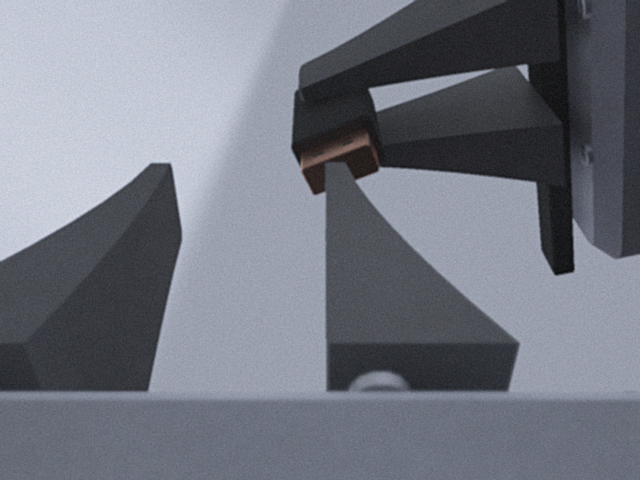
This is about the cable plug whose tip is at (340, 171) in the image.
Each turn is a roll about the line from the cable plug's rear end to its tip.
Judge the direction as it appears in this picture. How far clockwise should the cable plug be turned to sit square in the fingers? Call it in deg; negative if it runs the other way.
9

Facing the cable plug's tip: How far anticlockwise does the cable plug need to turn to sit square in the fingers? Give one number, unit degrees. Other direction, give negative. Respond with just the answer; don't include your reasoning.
-9

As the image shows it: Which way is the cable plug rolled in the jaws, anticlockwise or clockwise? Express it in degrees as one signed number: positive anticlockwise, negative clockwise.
9
